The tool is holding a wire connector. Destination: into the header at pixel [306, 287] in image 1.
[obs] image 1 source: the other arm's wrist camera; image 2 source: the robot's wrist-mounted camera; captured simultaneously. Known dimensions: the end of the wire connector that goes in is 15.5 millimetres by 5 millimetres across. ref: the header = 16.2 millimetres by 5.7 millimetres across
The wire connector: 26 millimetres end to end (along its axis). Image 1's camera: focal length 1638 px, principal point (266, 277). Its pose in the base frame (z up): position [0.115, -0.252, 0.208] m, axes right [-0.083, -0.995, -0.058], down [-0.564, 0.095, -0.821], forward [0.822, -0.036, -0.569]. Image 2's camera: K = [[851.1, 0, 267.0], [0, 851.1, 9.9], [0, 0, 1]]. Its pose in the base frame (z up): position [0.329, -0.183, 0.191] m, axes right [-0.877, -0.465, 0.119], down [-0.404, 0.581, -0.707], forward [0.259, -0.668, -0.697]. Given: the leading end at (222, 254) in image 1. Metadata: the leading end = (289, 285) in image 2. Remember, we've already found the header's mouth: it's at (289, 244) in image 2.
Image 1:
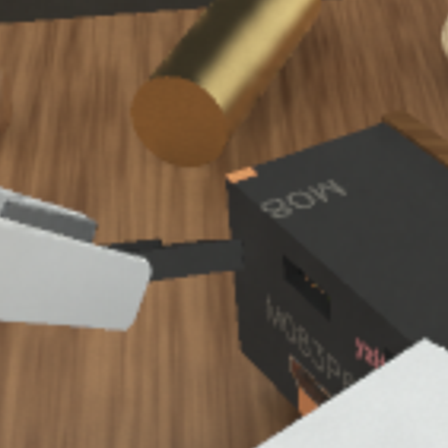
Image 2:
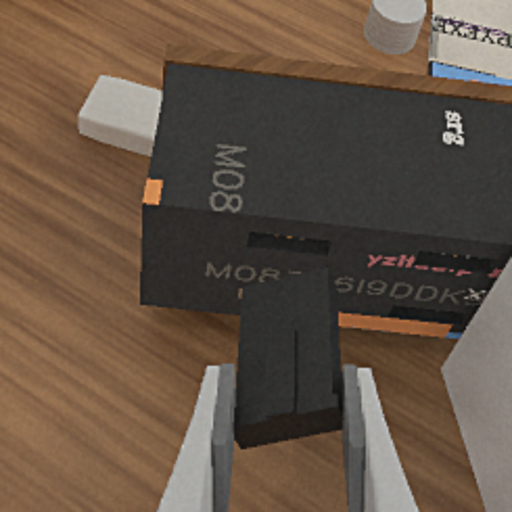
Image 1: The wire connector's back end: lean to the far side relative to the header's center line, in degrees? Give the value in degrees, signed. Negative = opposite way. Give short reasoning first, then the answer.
If it were straight, the wire connector would be seen about 69° from end-on
It's seen about 62° from end-on
Its back end leans 69 - 62 = 7° to the near side, so its leading end points to the far side
Final answer: -7

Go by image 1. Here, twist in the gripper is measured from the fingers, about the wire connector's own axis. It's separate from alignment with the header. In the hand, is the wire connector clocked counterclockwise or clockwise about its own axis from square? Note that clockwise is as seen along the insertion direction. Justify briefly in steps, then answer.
Across its leading end, its midline runs from (220, 239) to (223, 268)
Square in the fingers, that would run from (223, 240) to (221, 267)
So it's rolled about 20° counterclockwise
Final answer: counterclockwise

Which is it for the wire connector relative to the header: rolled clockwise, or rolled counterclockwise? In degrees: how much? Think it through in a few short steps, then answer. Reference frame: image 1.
Across its leading end, its midline runs from (220, 239) to (223, 268)
Matched to the header, that would run from (224, 241) to (220, 267)
So it's rolled about 28° counterclockwise
Final answer: counterclockwise, 28°

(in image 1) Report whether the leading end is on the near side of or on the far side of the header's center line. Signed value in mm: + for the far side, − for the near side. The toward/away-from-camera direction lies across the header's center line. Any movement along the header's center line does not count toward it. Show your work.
Image 1: leading end at (222, 254), header at (306, 287)
Image 2: leading end at (289, 285), header at (289, 244)
Let g be the gap along the axis, d the offset away from image 1's camera, and s the offset downward in image 1
s ≈ -10.5 mm
In image 1 it looks 11.3 mm out along the axis: 0.92 g + 0.4 d + 0.01 s = 11.3
In image 2 it looks 0.4 mm across the axis (right is positive): -0.86 d + 0.51 s = 0.4
Solving: g = 15.3 mm, d = -6.7 mm
Final answer: -6.7

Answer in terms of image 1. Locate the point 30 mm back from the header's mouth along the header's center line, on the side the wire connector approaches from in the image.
(154, 345)

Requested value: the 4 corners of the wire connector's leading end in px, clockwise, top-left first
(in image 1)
(199, 240), (242, 238), (246, 268), (202, 268)

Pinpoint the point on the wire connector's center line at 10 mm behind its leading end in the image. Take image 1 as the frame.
(169, 261)

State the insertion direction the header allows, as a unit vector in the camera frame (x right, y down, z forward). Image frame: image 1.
[0.87, -0.32, 0.38]

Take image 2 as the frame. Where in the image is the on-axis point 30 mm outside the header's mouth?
(282, 400)

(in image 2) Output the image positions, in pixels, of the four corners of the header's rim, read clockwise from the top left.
(249, 231), (332, 241), (327, 255), (246, 246)

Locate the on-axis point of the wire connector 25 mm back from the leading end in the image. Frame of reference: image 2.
(288, 419)

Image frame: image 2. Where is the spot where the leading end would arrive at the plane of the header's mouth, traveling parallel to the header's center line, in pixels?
(292, 208)

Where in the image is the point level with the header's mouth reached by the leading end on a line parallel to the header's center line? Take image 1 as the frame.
(300, 226)
